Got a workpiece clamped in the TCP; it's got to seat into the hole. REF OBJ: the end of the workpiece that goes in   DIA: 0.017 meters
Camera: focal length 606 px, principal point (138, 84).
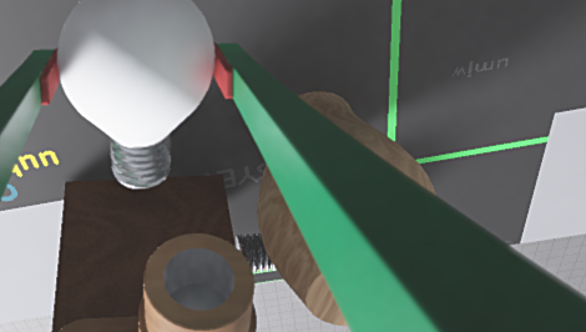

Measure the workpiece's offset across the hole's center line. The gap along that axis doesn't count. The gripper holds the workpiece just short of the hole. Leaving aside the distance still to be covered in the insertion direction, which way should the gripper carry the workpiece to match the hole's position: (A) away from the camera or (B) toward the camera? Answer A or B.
B
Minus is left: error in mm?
-15.2 mm
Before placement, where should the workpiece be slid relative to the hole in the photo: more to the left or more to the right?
It should be slid more to the right.
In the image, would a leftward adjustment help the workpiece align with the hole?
No
